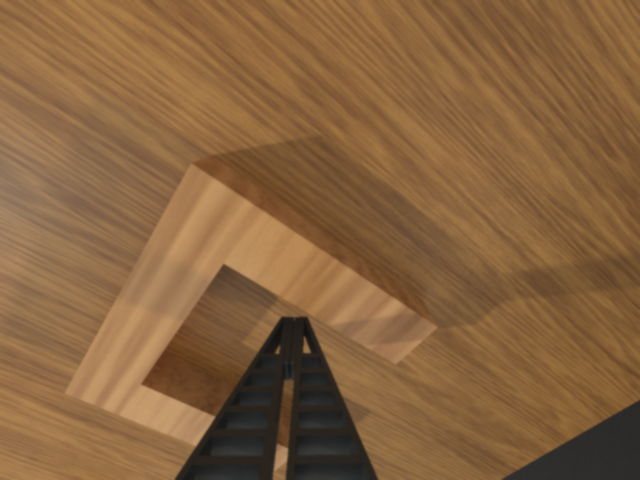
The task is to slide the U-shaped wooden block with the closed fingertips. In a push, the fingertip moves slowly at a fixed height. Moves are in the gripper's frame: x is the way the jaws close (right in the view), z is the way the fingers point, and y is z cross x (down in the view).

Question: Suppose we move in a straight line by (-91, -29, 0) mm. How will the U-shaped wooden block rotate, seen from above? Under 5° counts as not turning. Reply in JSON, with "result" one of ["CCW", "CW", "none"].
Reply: {"result": "CCW"}

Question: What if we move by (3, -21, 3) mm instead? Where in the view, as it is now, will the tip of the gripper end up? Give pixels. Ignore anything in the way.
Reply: (299, 283)
